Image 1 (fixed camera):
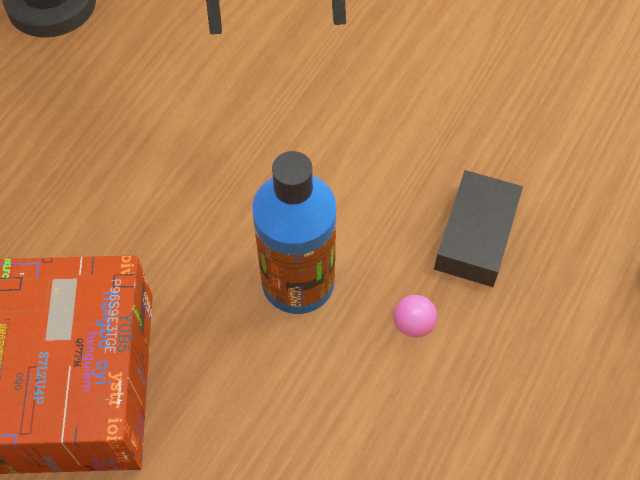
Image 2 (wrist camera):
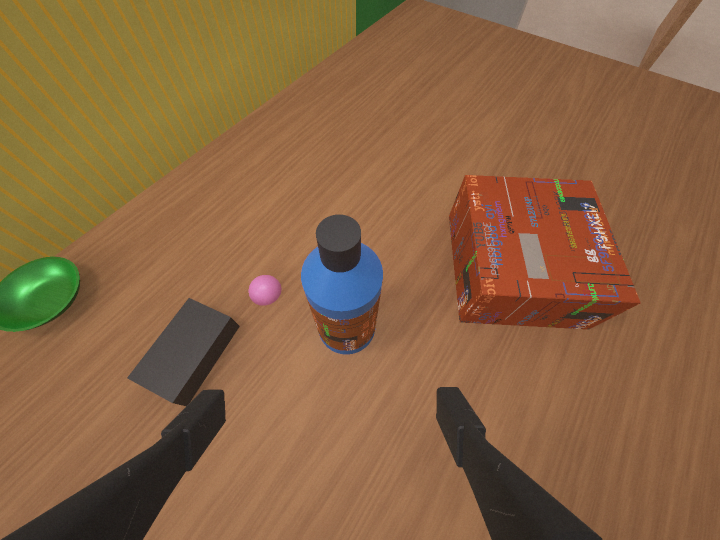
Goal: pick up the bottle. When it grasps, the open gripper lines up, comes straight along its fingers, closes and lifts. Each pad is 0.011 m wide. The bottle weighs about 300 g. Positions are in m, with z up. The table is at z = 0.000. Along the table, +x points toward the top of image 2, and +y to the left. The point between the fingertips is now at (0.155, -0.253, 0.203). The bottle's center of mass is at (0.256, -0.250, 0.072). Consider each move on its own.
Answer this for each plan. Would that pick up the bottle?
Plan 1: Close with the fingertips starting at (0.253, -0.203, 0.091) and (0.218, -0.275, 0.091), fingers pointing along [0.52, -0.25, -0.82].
No
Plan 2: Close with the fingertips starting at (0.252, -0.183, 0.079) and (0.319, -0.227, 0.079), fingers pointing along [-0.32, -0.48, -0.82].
No
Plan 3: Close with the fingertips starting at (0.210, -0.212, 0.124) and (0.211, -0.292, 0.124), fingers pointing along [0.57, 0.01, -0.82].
No
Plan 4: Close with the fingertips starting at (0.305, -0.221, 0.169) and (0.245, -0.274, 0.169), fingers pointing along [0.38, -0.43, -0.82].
Yes
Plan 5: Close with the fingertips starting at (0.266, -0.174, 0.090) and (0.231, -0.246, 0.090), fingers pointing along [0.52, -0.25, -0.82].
No
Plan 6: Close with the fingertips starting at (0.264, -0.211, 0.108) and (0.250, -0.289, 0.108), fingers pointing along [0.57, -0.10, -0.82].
Yes
